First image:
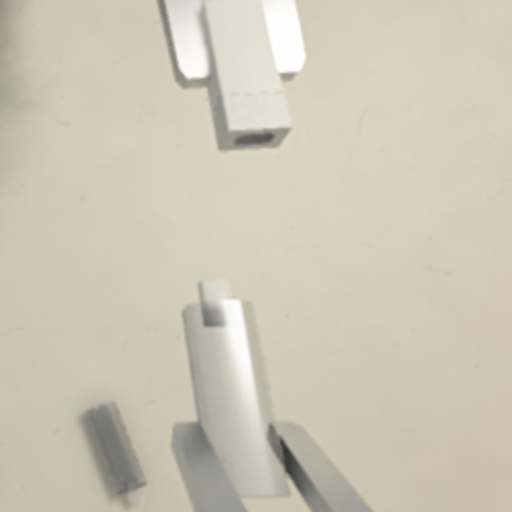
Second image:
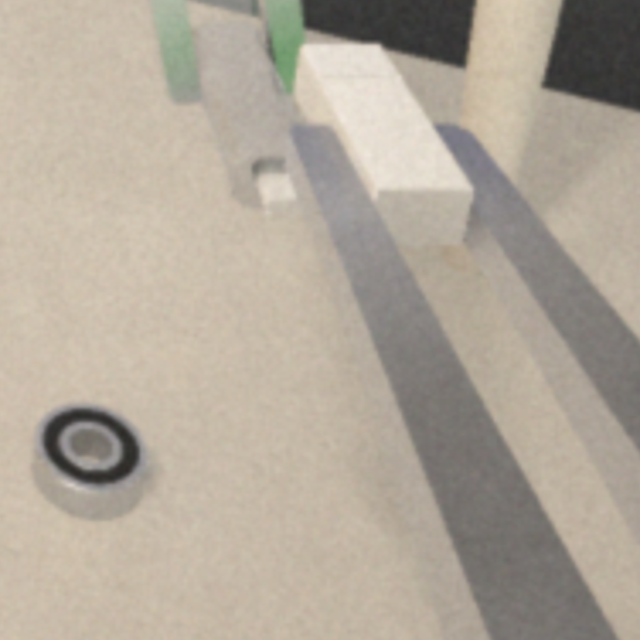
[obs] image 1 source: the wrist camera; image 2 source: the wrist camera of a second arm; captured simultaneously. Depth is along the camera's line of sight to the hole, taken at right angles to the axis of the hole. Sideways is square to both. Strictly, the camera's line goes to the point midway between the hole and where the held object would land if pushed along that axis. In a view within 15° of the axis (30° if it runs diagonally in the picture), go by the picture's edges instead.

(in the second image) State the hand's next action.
Shift the held part 12.8 mm to the right and 28.1 mm nearer to the camera. Then slide it straight in.
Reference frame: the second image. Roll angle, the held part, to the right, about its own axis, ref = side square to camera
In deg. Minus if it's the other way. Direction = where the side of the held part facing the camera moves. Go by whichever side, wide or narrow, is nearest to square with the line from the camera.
22
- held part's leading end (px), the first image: (212, 282)
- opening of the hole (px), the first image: (254, 139)
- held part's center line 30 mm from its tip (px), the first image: (241, 454)
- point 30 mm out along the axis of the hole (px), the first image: (294, 335)
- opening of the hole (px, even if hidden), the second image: (337, 70)
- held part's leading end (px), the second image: (286, 207)
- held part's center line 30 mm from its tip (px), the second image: (232, 71)
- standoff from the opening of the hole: 13.6 mm
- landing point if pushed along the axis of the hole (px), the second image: (318, 283)
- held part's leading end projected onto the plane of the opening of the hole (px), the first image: (201, 214)
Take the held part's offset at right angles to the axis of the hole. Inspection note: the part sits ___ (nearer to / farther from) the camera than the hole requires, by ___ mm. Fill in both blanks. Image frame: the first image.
Farther from, 29.1 mm
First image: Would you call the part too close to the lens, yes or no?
No
